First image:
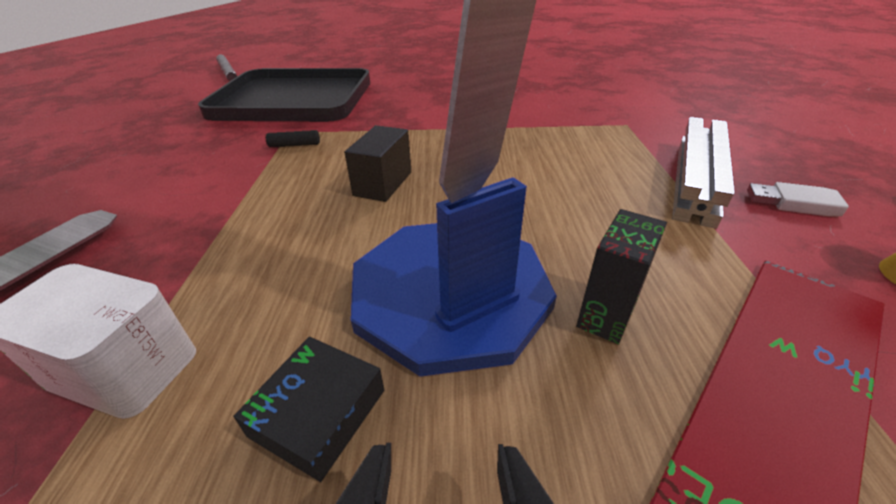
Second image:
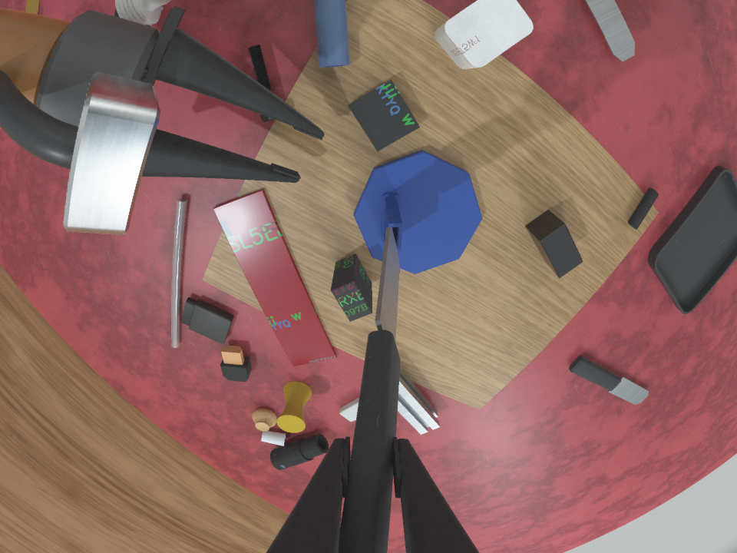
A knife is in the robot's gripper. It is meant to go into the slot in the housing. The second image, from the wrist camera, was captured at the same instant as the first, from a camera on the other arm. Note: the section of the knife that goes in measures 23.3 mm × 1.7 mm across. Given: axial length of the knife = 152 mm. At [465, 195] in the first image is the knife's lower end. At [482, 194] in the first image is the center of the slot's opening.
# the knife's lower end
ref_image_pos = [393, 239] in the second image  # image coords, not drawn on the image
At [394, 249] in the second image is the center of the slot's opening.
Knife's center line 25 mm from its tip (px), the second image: [391, 266]
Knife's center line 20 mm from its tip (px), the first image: [477, 130]
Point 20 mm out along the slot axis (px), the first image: [485, 131]
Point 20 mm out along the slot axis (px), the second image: [396, 266]
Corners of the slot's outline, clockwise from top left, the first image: [445, 204], [511, 181], [517, 185], [450, 208]
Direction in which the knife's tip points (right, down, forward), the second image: [0.10, -0.58, 0.81]

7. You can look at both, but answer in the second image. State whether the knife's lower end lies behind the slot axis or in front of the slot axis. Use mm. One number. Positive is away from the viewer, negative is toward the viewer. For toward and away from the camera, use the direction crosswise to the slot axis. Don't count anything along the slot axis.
-6.5

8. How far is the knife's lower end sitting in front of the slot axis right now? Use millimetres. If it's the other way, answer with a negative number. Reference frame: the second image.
6.5

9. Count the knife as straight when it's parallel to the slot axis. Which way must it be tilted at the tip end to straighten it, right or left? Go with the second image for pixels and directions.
left

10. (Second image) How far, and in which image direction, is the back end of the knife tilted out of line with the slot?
6° to the left
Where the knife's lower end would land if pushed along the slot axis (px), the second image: [393, 237]

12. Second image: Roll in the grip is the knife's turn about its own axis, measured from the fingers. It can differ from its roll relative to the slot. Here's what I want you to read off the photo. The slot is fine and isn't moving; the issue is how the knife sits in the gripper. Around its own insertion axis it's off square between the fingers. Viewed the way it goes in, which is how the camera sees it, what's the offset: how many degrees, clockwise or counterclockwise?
15 degrees counterclockwise

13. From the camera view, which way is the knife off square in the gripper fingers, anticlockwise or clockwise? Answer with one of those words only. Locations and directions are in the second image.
anticlockwise
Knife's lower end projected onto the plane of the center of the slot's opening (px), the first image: [465, 201]
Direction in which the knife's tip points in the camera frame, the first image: [-0.12, 0.76, 0.64]

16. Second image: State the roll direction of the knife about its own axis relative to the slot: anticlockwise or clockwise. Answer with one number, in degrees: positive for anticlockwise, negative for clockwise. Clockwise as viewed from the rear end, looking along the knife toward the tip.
15

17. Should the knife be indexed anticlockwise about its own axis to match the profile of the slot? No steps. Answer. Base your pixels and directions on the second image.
No

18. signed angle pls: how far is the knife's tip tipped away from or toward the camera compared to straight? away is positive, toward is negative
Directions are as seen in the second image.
-6°

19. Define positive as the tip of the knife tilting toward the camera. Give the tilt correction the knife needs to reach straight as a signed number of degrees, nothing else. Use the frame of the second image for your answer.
-6

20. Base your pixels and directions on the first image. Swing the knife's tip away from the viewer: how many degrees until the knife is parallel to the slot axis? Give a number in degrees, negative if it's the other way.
-1
